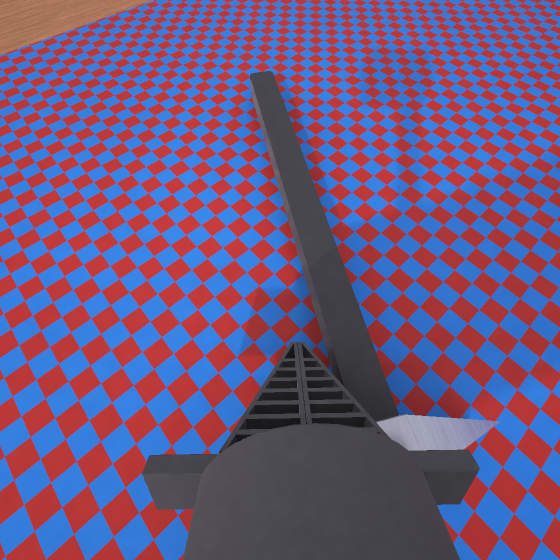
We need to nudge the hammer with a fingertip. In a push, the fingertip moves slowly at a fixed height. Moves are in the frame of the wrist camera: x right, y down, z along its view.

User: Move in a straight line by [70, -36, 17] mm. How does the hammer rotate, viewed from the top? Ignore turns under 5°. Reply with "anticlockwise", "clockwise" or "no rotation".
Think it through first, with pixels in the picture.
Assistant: The push goes from [297, 351] to [426, 276].
In the picture, it goes mostly right.
The center of mass is at [358, 389].
The push's line passes above the center of mass.
Pushing right, above the center of mass, turns it clockwise.
Answer: clockwise
